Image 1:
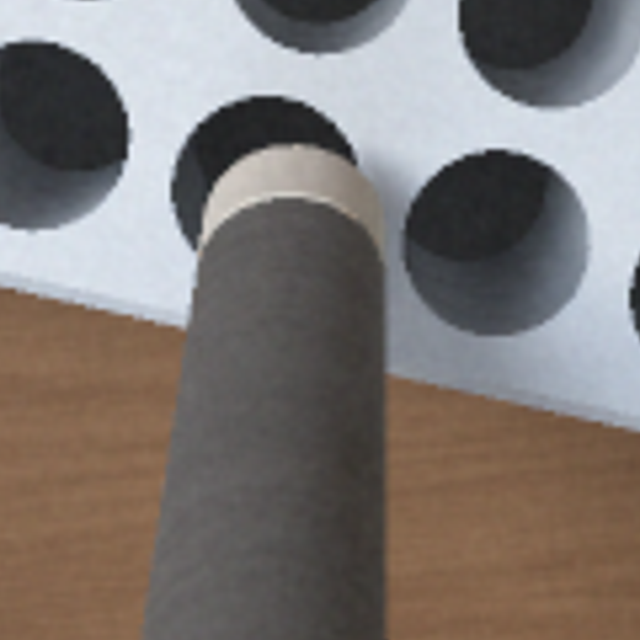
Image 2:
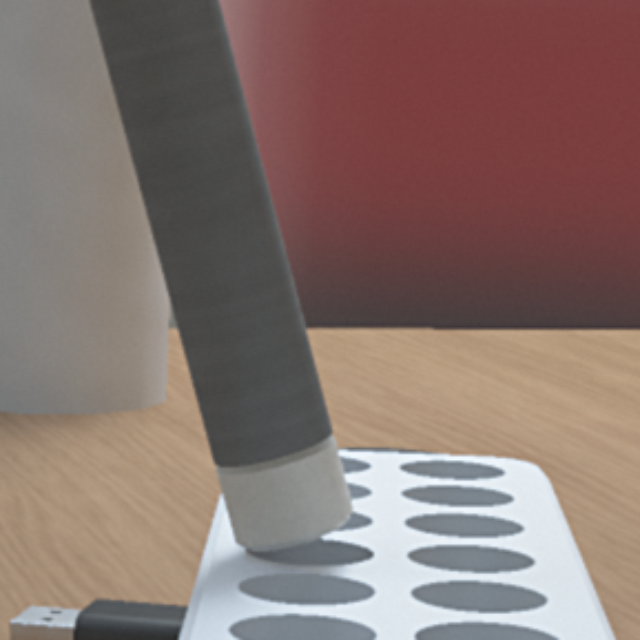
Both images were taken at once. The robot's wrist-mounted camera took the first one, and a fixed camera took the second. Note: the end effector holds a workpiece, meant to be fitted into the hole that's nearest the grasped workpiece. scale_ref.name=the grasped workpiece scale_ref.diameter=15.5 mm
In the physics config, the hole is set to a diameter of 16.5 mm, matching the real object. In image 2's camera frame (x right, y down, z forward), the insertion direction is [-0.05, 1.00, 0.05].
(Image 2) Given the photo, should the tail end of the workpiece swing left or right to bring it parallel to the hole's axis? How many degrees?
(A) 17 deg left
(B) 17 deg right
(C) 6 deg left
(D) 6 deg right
B

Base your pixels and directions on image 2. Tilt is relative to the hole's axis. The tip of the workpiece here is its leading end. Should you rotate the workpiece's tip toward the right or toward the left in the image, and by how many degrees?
Toward the left, 17°

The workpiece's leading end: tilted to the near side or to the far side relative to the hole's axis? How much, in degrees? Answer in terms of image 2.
far side, 2 deg

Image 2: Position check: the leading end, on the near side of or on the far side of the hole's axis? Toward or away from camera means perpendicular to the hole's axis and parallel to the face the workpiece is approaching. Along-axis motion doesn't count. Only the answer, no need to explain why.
near side

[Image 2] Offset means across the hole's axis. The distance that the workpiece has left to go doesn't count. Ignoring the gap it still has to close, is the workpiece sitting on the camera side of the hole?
Yes

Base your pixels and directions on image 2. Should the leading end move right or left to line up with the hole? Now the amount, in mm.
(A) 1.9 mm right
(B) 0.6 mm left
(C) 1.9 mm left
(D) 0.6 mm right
A

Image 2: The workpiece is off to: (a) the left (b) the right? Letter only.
a
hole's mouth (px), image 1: (266, 190)
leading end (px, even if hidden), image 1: (294, 223)
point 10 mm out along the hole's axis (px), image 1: (264, 206)
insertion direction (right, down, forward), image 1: [-0.06, -0.11, 0.99]
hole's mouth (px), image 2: (310, 551)
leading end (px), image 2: (296, 532)
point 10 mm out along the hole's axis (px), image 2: (313, 473)
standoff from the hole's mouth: 3.0 mm
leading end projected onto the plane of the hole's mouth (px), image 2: (295, 556)
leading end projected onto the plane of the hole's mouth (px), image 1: (295, 218)

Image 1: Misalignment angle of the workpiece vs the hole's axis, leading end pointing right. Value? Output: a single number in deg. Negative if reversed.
2

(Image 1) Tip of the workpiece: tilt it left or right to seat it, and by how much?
Left by 2°
